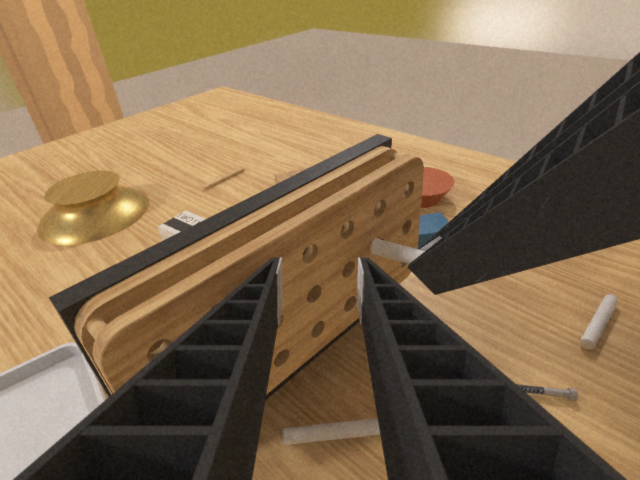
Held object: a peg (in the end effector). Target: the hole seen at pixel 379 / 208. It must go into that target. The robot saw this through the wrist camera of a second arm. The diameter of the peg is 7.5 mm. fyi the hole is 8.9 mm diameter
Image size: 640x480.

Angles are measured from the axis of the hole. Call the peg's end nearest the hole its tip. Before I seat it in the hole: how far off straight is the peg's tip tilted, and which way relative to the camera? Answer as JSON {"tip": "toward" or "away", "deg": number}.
{"tip": "toward", "deg": 20}
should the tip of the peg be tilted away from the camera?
yes
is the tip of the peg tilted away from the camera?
no
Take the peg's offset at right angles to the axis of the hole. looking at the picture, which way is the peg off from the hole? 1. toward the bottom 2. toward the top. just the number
1
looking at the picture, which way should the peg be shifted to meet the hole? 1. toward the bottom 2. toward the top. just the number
2
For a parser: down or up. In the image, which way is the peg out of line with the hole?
down
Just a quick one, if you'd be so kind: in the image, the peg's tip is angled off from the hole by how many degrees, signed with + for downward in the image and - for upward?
+10°
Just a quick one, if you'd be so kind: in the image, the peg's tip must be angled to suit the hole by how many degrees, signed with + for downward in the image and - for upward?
-10°
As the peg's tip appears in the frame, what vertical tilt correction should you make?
Tip tilted up
